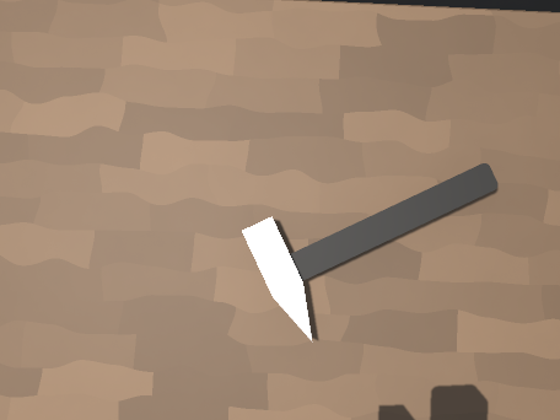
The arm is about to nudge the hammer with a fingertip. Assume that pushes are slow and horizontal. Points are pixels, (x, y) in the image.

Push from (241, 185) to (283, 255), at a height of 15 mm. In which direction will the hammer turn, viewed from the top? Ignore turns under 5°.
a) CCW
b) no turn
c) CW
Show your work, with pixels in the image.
In the image, it goes mostly down.
The center of mass is at (291, 265).
The push's line passes through the center of mass.
Pushing down, through the center of mass, slides it with almost no turn.
Answer: b
